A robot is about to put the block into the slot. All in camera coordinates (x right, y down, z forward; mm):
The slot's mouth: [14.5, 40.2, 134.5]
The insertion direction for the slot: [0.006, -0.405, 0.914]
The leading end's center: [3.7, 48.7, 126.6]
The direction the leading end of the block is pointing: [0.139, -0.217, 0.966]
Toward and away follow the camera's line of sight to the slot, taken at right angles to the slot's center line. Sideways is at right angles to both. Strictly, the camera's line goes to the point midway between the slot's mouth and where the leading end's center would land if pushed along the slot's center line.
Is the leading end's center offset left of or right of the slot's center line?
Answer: left
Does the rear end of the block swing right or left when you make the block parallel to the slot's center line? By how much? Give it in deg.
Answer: right, 7°
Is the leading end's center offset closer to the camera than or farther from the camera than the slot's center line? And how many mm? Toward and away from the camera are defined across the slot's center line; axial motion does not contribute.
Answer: farther, 4 mm
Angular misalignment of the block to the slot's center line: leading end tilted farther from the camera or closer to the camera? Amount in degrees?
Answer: farther, 12°
